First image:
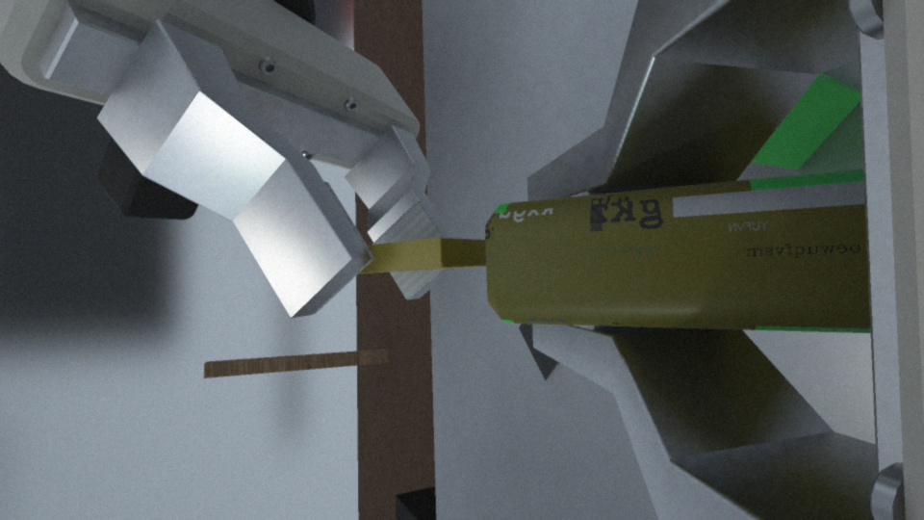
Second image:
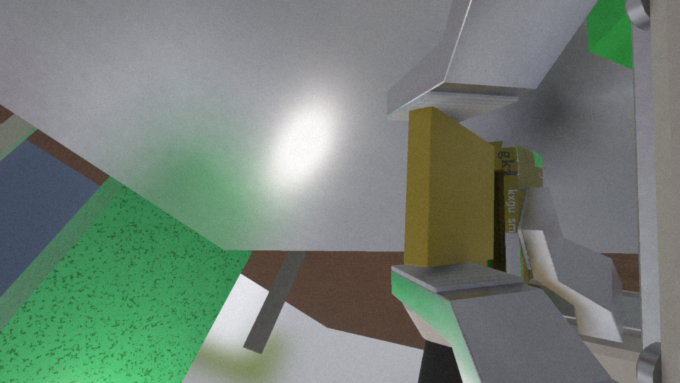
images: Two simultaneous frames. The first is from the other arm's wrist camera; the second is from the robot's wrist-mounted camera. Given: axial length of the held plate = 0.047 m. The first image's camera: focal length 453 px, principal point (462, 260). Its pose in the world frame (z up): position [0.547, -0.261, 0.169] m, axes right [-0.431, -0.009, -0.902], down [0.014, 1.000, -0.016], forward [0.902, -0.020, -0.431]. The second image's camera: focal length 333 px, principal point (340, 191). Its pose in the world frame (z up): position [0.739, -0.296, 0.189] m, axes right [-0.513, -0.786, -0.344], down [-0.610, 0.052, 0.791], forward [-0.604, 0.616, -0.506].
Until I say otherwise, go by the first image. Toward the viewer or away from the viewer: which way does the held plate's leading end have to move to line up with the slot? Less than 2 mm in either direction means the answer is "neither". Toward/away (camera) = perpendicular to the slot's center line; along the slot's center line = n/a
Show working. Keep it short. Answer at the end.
The first image: leading end at (487, 252), slot at (535, 252)
The second image: leading end at (484, 202), slot at (495, 220)
Let g be the gap along the axis, d the offset away from the first image's camera, and s the offset downward in the first image
s ≈ -0.3 mm
In the first image it looks 11.2 mm out along the axis: 0.96 g - 0.29 d = 11.2
In the second image it looks -7.0 mm across the axis (down is positive): -0.94 d - 0.33 s = -7.0
Solving: g = 13.9 mm, d = 7.6 mm
Answer: toward
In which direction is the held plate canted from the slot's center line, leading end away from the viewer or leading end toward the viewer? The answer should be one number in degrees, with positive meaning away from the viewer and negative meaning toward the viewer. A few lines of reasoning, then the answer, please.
Leading end at (487, 252)
30 mm back along its center line: (393, 260)
If it were straight, that would be at (385, 257)
The difference has a component of 7.8 px away from the viewer
At about 2.15 px/mm, that's 7.8 / 2.15 = 3.6 mm
Its rear end leans asin(3.6 / 30) = 7° that way, so its leading end points toward the viewer
Answer: -7
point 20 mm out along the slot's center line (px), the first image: (451, 255)
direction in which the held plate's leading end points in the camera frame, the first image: [0.83, -0.06, -0.55]
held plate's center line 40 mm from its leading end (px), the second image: (431, 188)
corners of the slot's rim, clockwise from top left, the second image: (484, 170), (503, 169), (506, 272), (487, 270)
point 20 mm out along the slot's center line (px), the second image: (477, 225)
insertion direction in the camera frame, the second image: [0.64, -0.01, 0.77]
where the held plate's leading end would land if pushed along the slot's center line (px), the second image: (496, 200)
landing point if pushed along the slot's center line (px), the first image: (544, 250)
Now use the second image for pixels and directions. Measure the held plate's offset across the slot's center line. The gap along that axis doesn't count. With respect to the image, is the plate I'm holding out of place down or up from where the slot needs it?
up
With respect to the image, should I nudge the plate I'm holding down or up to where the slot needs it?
down
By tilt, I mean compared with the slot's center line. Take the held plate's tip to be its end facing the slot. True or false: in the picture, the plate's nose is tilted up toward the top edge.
False
